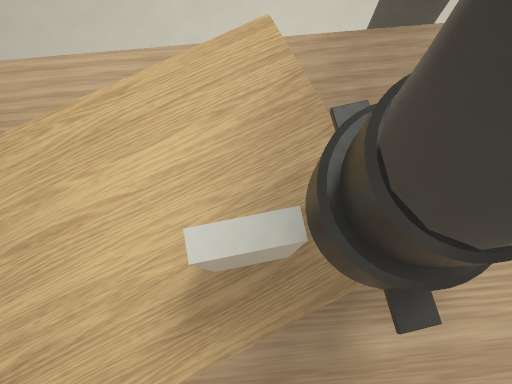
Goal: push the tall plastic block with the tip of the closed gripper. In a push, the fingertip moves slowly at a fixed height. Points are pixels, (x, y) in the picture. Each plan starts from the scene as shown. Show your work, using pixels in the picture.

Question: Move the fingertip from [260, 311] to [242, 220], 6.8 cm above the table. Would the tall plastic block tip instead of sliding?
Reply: Center of mass: [247, 246]
The push is 6.8 cm up, and the edge of the base is 0.8 cm past the center of mass.
Tipping takes table friction over about 0.1, and most tables have more.
Answer: Yes

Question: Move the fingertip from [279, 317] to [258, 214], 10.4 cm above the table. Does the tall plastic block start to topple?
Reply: Center of mass: [247, 246]
The push is 10.4 cm up, and the edge of the base is 0.9 cm past the center of mass.
Tipping takes table friction over about 0.1, and most tables have more.
Answer: Yes.
